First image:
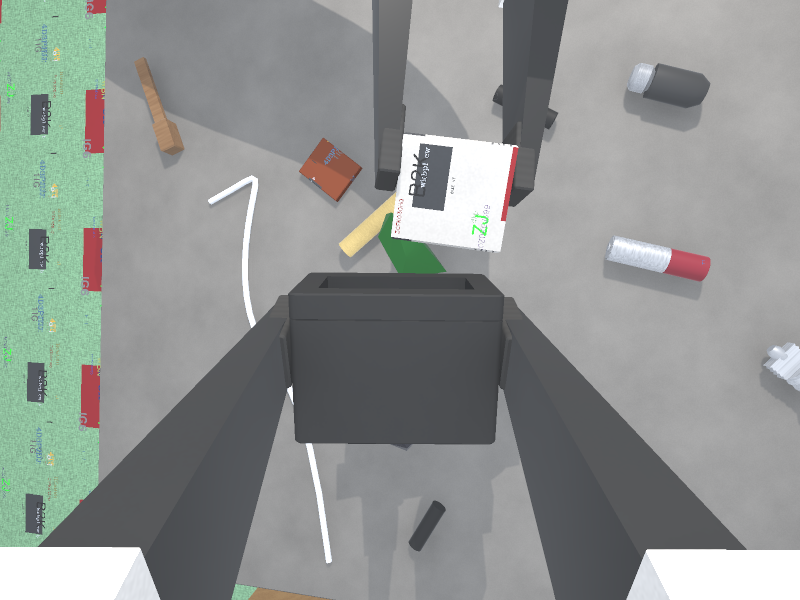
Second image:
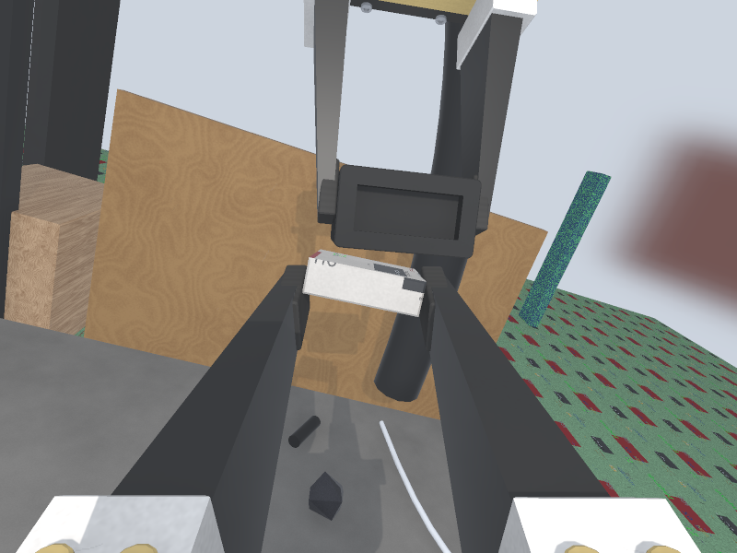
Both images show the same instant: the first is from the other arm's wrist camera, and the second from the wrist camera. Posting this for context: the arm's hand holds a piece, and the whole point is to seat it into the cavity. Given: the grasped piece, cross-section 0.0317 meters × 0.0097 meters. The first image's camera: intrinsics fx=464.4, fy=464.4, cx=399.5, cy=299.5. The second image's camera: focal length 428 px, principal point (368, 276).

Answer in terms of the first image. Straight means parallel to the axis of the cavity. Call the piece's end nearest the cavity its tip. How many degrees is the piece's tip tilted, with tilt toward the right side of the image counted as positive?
-7°

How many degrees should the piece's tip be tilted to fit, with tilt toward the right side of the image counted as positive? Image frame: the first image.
7°

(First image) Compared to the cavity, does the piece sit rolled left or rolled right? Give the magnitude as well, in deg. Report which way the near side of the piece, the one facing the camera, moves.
6° left

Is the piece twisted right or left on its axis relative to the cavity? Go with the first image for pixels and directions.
Left

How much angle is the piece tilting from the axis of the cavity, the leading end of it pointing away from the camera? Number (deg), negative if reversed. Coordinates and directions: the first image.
-1

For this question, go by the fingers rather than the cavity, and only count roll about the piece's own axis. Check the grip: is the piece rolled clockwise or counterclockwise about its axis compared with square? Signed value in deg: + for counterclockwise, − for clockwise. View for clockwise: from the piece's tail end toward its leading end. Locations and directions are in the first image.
-11

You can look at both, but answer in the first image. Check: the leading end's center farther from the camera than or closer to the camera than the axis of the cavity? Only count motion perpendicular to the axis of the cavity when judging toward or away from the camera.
Farther
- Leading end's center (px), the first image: (445, 244)
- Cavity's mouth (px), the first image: (396, 282)
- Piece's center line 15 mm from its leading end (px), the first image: (452, 193)
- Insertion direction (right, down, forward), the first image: [-0.01, 0.97, 0.23]
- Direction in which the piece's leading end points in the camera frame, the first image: [-0.13, 0.97, 0.21]
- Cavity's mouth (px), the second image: (409, 212)
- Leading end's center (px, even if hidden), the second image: (364, 273)
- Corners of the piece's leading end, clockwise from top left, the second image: (322, 251), (412, 270), (406, 295), (317, 276)
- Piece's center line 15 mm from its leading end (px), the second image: (364, 279)
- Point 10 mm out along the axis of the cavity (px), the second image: (415, 212)
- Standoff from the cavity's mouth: 7.3 mm
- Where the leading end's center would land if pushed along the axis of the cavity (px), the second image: (362, 270)
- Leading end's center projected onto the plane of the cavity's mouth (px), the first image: (444, 268)

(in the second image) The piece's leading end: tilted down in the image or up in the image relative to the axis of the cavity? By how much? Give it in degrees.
0°

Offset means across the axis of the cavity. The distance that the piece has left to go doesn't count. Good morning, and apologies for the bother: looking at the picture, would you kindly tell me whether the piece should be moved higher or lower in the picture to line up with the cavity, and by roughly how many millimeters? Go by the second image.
Higher, by 20.0 mm

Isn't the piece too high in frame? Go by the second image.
No

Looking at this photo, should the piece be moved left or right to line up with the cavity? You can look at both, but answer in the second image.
It should be moved right.
